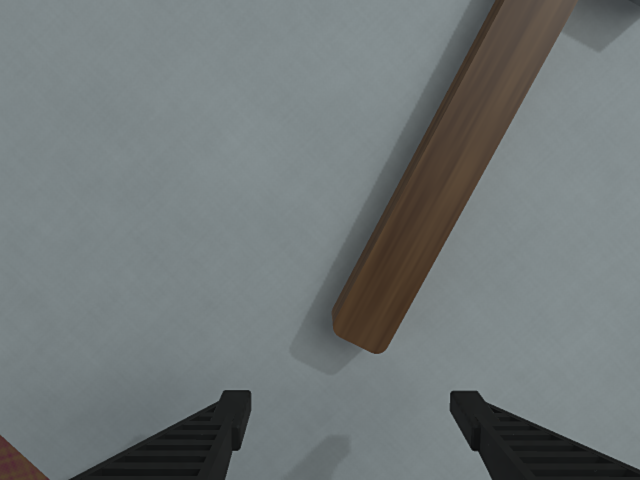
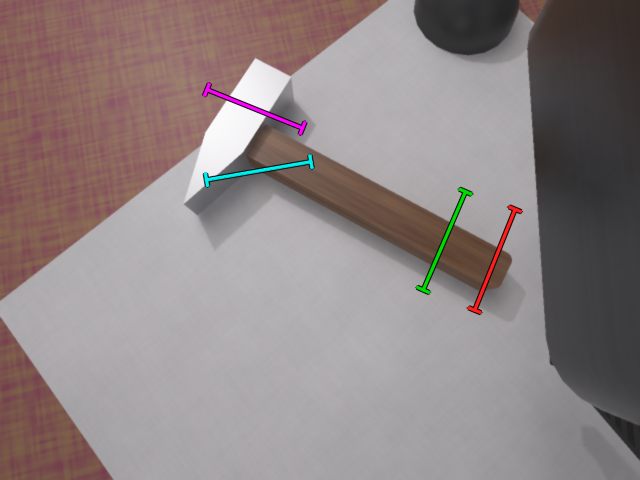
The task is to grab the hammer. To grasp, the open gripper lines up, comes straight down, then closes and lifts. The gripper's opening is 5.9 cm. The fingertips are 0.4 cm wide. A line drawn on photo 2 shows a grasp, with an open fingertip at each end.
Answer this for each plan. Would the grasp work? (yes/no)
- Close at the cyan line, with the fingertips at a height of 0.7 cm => no
